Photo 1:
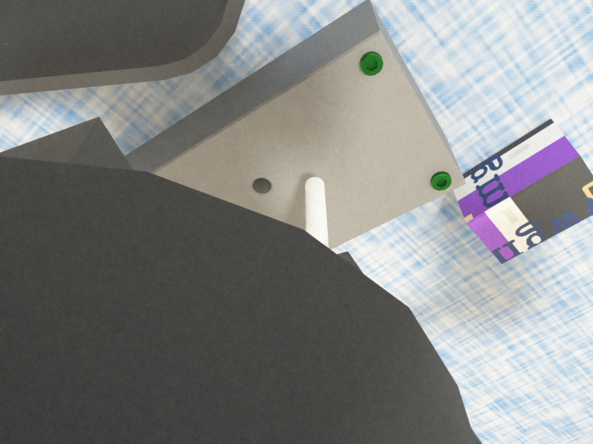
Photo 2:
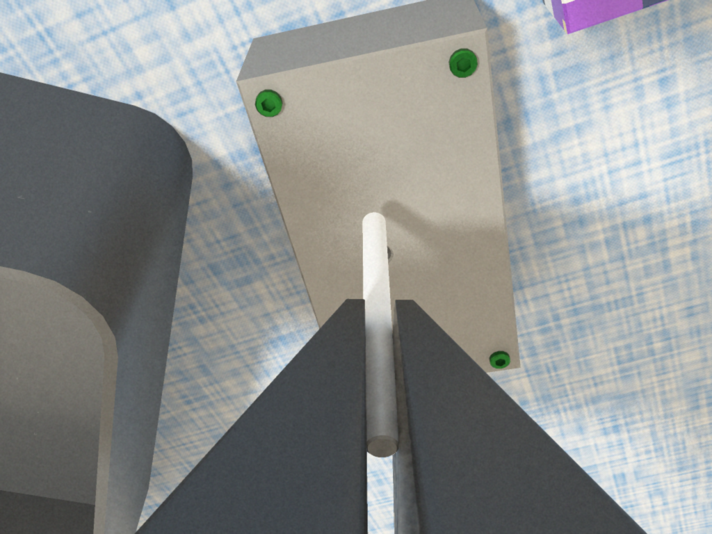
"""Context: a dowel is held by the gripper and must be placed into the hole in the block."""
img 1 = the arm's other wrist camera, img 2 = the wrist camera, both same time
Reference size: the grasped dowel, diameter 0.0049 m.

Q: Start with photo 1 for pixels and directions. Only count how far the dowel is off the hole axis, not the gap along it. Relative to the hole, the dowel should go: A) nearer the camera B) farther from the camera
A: B
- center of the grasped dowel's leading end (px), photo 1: (314, 184)
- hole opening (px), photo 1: (261, 186)
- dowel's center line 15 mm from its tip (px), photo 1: (316, 219)
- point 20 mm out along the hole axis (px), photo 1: (257, 230)
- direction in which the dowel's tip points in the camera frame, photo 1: [0.00, -0.61, 0.80]
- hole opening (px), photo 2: (380, 254)
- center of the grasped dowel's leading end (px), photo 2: (374, 221)
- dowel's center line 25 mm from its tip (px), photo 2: (376, 294)
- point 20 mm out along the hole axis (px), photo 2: (382, 308)
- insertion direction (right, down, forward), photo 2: [0.01, -0.60, 0.80]
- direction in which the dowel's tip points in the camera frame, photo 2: [0.00, -0.60, 0.80]
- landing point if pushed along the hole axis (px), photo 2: (373, 196)
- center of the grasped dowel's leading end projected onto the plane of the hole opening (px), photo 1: (313, 163)
